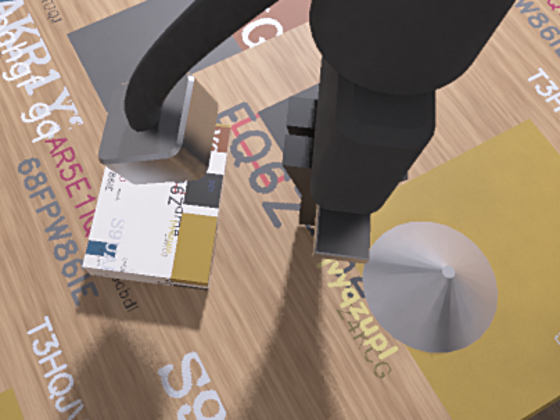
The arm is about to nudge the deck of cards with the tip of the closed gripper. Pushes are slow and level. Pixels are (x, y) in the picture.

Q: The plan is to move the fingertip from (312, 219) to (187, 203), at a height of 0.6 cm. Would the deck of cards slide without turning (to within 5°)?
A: Yes.
